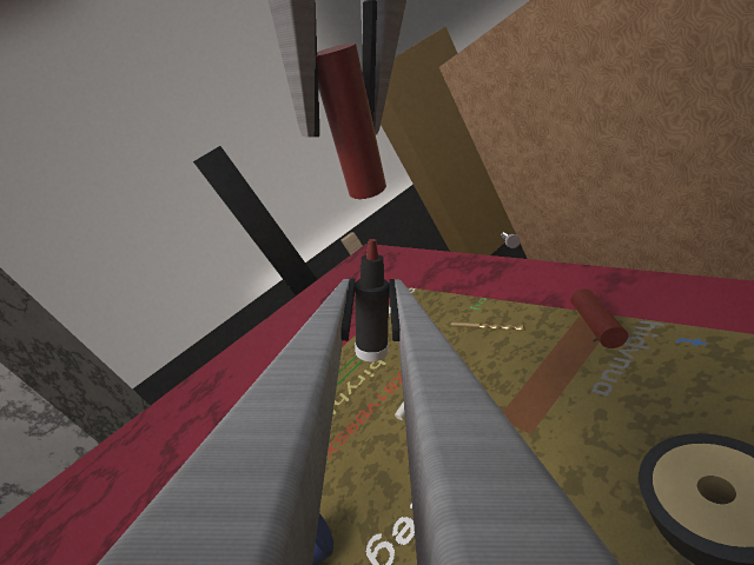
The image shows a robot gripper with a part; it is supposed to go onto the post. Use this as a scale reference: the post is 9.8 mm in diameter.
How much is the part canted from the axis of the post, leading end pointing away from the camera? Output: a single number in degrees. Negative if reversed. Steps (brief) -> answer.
If it were straight, the part would be seen about 79° from end-on
It's seen about 66° from end-on
Its back end leans 79 - 66 = 13° closer to the camera, so its leading end points farther from the camera
Final answer: 13

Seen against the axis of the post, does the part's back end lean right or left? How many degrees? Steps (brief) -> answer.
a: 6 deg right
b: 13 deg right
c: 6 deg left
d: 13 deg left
Leading end at (367, 190)
30 mm back along its center line: (347, 108)
If it were straight, that would be at (367, 103)
The difference has a component of 19.9 px left
At about 2.91 px/mm, that's 19.9 / 2.91 = 6.8 mm
Its back end leans asin(6.8 / 30) = 13° that way, so its leading end points right
Final answer: d

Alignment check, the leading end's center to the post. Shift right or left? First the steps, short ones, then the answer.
Leading end at (367, 190), post at (372, 240)
Gap along the axis ≈ 17.0 mm
Pushed straight on, it lands at (367, 232)
Its miss has a component of 4.8 px left
Scale that way ≈ 2.53 px/mm
Offset = 4.8 / 2.53 = 1.9 mm
Final answer: right

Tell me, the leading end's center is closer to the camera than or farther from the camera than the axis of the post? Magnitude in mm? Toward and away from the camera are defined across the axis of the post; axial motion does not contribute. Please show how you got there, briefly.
Leading end at (367, 190), post at (372, 240)
Gap along the axis ≈ 17.0 mm
Pushed straight on, it lands at (367, 232)
Its miss has a component of 7.7 px farther from the camera
Scale that way ≈ 0.78 px/mm
Offset = 7.7 / 0.78 = 9.9 mm
Final answer: farther, 9.9 mm
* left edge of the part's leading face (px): (349, 194)
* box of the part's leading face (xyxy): [349, 181, 386, 199]
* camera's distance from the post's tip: 13.9 cm
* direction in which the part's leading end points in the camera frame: [0.21, 0.76, 0.62]
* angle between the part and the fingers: 19 deg
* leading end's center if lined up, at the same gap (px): (372, 195)
